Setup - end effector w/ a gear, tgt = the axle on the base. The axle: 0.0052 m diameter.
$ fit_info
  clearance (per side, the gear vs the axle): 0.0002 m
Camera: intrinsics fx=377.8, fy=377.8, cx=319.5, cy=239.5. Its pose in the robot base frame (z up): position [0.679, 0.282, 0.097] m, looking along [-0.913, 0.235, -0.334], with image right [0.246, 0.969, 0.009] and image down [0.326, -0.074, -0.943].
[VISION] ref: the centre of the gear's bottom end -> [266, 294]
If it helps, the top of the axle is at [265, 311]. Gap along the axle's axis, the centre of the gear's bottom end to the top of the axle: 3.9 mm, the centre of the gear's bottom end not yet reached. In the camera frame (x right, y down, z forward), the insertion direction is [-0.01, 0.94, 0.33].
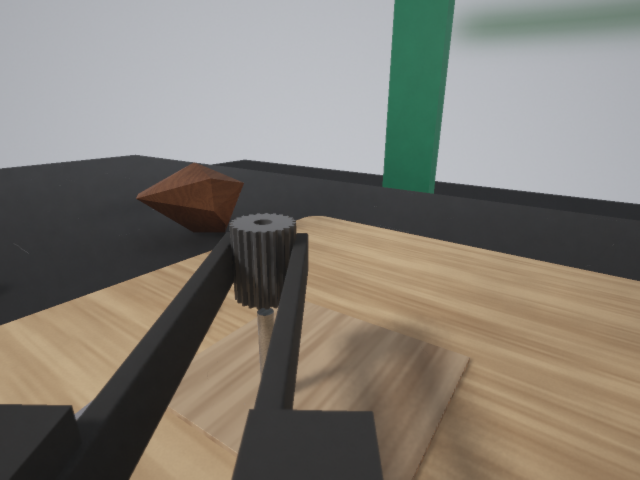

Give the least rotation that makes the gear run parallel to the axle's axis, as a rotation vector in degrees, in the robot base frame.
[0, 0, 0]
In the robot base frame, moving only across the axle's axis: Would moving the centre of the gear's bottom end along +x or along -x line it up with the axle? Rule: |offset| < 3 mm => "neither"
+x
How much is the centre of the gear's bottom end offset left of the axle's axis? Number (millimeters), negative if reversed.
0
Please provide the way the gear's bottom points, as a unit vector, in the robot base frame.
[0.00, 0.00, -1.00]
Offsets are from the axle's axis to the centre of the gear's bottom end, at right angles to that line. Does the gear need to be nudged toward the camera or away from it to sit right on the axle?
Toward it
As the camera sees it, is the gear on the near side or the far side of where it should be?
the far side
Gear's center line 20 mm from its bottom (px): [263, 234]
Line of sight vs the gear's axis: 63°
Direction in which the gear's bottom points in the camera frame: [-0.01, 0.94, 0.33]
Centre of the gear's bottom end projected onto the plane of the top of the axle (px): [266, 304]
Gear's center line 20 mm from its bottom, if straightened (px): [263, 234]
